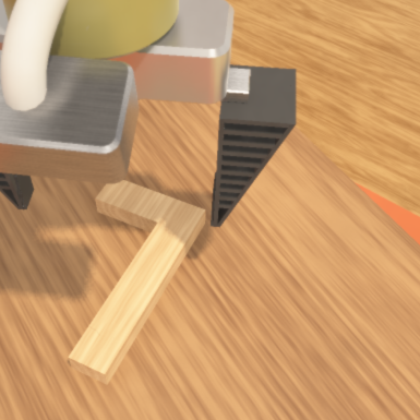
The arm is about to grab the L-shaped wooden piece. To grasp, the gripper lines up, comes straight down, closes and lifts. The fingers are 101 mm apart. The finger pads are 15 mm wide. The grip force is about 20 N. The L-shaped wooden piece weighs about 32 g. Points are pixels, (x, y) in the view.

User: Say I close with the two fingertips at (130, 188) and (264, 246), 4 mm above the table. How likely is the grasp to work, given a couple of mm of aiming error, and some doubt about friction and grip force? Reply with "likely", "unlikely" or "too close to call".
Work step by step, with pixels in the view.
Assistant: Way in: a finger hits the L-shaped wooden piece at (126, 181).
Answer: unlikely
